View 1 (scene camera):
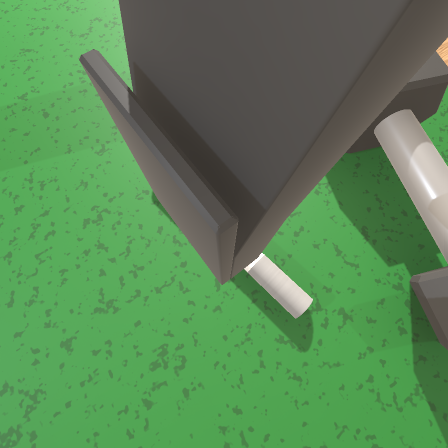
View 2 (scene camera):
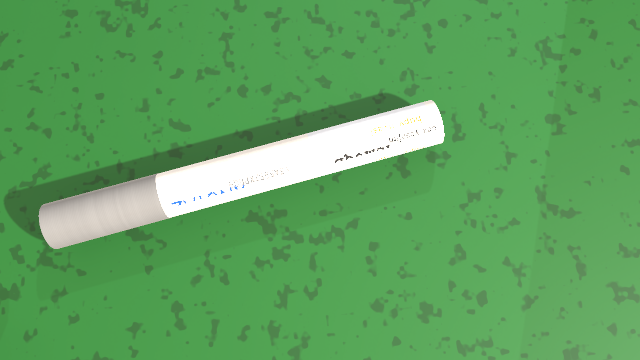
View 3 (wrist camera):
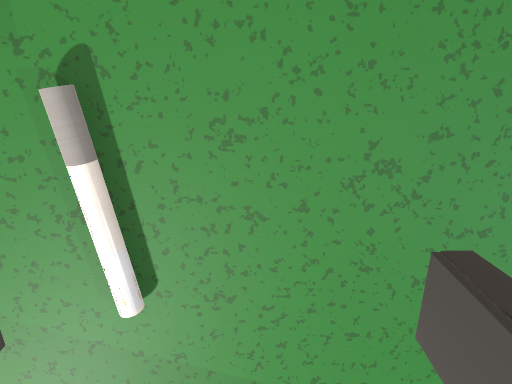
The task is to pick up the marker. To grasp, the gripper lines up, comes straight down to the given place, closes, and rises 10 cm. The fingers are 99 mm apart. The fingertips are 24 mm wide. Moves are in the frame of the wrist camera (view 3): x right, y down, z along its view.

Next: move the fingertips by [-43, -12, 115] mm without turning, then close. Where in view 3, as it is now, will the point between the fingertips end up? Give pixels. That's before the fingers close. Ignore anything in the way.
[161, 214]

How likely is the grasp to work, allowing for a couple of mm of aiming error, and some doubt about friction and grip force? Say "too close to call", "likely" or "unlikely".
too close to call
